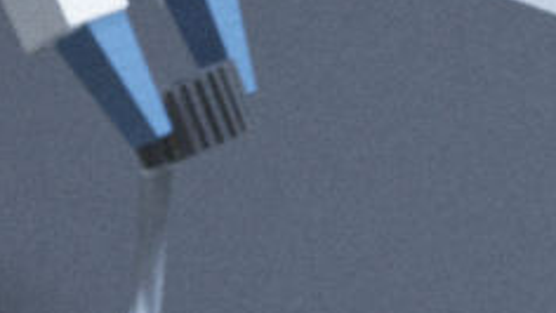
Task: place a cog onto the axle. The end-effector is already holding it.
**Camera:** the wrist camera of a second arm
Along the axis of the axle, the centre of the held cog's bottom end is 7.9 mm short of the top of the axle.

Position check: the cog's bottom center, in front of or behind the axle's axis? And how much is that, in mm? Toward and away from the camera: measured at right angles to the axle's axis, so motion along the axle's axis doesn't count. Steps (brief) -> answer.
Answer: Bottom at (200, 145), axle at (156, 172)
Gap along the axis ≈ 7.9 mm
Pushed straight on, it lands at (196, 178)
Its miss has a component of 3.0 px toward the viewer
Scale that way ≈ 1.93 px/mm
Offset = 3.0 / 1.93 = 1.6 mm
So: in front, 1.6 mm
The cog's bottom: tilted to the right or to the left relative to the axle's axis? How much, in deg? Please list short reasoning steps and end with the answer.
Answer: Bottom at (200, 145)
10 mm back along its center line: (182, 101)
If it were straight, that would be at (204, 101)
The difference has a component of 21.6 px to the left
At about 4.78 px/mm, that's 21.6 / 4.78 = 4.5 mm
Its upper end leans asin(4.5 / 10) = 27° that way, so its bottom points to the right
So: right, 27°
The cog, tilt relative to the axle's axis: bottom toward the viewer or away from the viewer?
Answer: toward
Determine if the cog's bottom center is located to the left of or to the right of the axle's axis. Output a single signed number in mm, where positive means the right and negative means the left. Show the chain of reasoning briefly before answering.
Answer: Bottom at (200, 145), axle at (156, 172)
Gap along the axis ≈ 7.9 mm
Pushed straight on, it lands at (196, 178)
Its miss has a component of 40.2 px to the right
Scale that way ≈ 4.58 px/mm
Offset = 40.2 / 4.58 = 8.8 mm
So: 8.8
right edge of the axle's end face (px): (172, 173)
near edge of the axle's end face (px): (155, 179)
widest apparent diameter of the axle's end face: 31 px
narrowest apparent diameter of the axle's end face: 13 px
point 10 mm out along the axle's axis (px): (160, 130)
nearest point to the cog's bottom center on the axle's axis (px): (159, 139)
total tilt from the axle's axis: 31°
